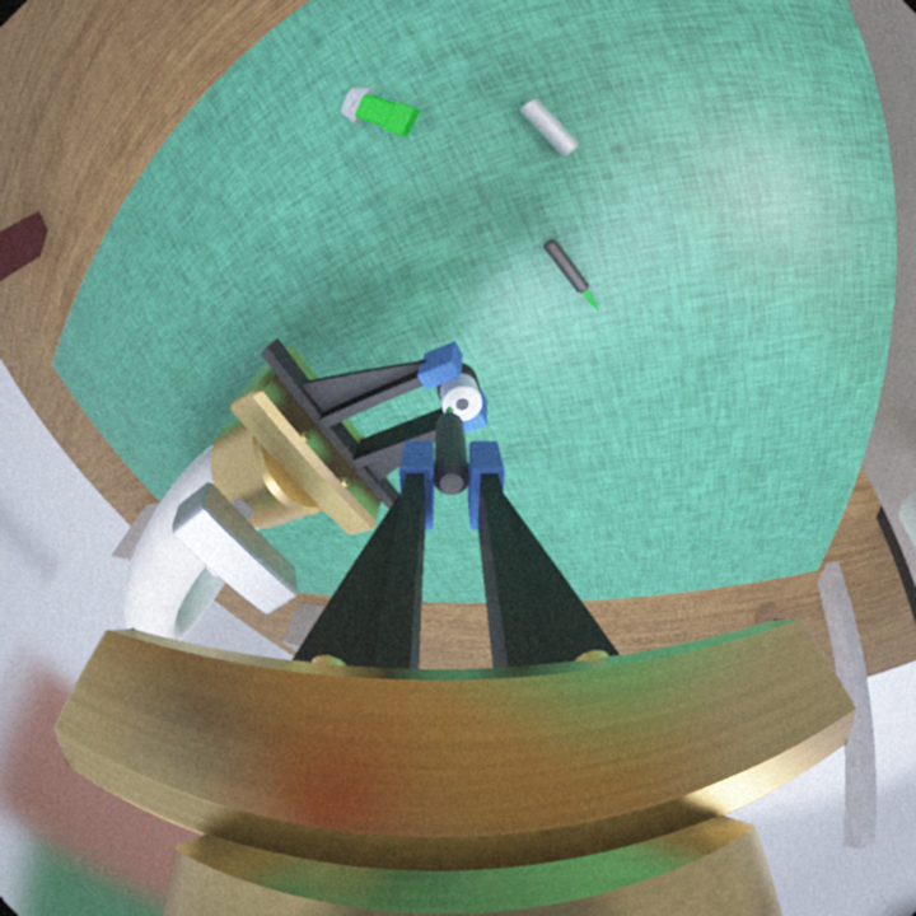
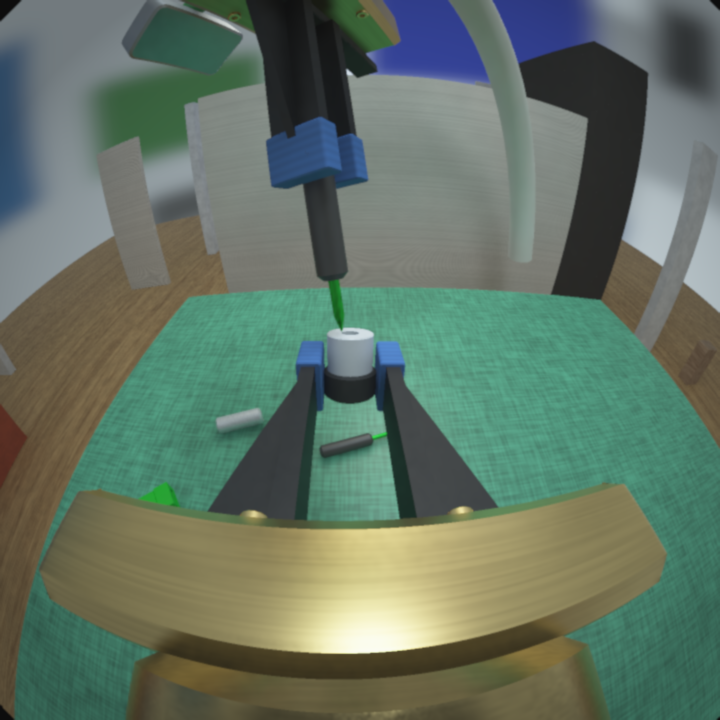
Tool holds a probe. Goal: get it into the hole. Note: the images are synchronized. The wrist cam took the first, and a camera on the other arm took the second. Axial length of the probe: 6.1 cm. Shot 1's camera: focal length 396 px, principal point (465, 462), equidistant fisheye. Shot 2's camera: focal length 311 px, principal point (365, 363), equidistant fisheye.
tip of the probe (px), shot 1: (449, 405)
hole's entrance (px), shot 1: (462, 404)
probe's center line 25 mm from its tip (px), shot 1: (450, 430)
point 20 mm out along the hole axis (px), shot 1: (468, 429)
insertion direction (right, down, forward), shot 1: [-0.13, -0.61, 0.78]
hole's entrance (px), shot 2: (350, 333)
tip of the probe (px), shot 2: (341, 331)
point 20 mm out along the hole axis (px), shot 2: (351, 277)
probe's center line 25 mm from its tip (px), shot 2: (330, 259)
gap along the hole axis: 2 mm
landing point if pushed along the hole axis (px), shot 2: (341, 336)
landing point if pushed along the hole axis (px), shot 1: (449, 403)
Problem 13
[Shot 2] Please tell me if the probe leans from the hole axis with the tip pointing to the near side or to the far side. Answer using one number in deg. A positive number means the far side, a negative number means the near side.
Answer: 1
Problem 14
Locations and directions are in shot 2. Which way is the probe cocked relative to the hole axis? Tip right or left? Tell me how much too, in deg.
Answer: 9° right
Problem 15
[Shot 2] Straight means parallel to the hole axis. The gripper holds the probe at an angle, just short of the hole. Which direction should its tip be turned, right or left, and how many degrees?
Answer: Left, 9 degrees
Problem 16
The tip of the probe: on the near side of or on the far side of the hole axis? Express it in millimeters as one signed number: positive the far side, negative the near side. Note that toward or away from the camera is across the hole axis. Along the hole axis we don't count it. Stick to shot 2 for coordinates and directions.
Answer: -5
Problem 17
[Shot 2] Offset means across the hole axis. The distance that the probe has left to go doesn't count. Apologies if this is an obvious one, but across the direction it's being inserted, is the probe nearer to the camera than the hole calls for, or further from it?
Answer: nearer
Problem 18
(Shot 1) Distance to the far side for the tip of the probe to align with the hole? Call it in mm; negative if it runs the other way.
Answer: 2
